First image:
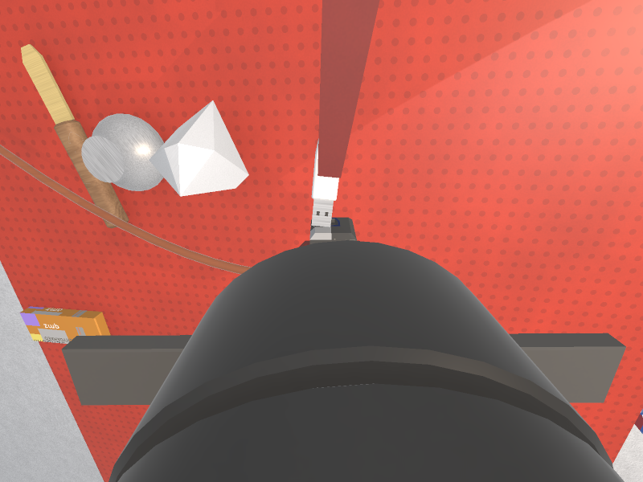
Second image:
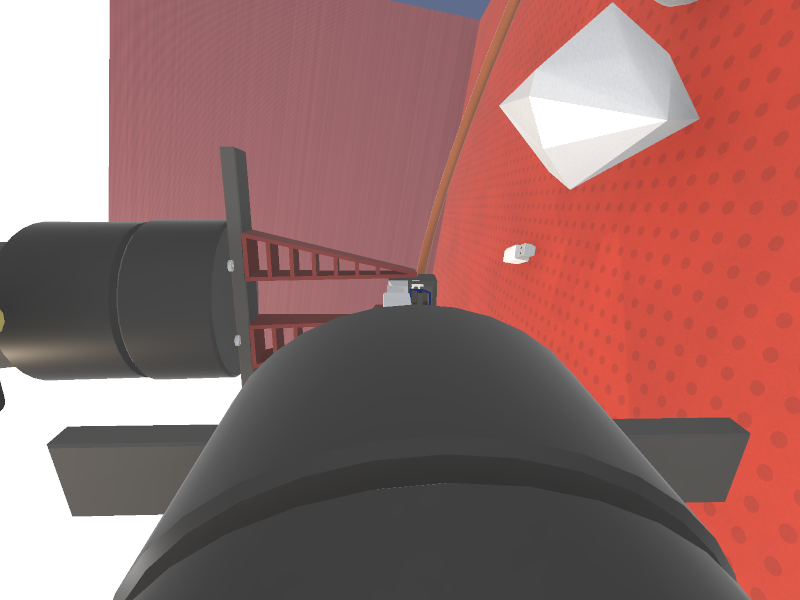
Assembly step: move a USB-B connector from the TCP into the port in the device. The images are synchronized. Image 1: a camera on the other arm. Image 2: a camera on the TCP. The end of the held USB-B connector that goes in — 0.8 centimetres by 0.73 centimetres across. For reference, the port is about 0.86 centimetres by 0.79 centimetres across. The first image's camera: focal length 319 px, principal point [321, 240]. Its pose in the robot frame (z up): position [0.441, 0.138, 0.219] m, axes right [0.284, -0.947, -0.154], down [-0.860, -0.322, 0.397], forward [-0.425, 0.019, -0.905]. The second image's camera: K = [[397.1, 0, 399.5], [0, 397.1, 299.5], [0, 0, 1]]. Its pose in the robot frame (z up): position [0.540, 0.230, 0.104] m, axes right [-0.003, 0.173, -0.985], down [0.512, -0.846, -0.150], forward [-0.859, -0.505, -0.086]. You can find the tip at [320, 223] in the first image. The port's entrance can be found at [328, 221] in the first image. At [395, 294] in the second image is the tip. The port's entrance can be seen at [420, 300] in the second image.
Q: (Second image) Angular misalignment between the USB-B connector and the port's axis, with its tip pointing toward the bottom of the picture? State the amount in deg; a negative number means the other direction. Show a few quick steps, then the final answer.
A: Tip at [395, 294]
10 mm back along its center line: [396, 302]
If it were straight, that would be at [394, 299]
The difference has a component of 2.4 px toward the bottom of the picture
At about 2.34 px/mm, that's 2.4 / 2.34 = 1.0 mm
Its back end leans asin(1.0 / 10) = 6° that way, so its tip points toward the top of the picture
Final answer: -6
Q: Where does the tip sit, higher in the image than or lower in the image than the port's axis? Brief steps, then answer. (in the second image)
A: Tip at [395, 294], port at [420, 300]
Gap along the axis ≈ 4.0 mm
Pushed straight in, it lands at [395, 292]
Its miss has a component of 8.0 px toward the top of the picture
Scale that way ≈ 2.16 px/mm
Offset = 8.0 / 2.16 = 3.7 mm
Final answer: Higher
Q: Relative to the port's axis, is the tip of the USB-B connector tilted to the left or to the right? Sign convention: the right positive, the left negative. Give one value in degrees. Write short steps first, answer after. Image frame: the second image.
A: Tip at [395, 294]
10 mm back along its center line: [396, 302]
If it were straight, that would be at [394, 299]
The difference has a component of 1.1 px to the right
At about 2.41 px/mm, that's 1.1 / 2.41 = 0.5 mm
Its back end leans asin(0.5 / 10) = 3° that way, so its tip points to the left
Final answer: -3
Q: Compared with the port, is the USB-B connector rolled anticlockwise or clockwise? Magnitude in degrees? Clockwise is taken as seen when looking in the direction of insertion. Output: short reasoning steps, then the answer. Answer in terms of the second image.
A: Across its tip, its midline runs from [387, 294] to [403, 294]
Matched to the port, that would run from [387, 294] to [403, 294]
So it's rolled about 0°
Final answer: 0°
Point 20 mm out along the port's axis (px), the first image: [328, 179]
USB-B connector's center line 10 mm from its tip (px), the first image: [323, 201]
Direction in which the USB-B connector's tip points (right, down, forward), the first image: [-0.10, 0.91, 0.41]
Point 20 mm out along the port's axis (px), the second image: [422, 312]
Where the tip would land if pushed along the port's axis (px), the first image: [321, 231]
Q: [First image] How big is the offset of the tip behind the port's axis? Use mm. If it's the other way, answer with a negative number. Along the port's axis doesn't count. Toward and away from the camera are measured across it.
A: -11.1
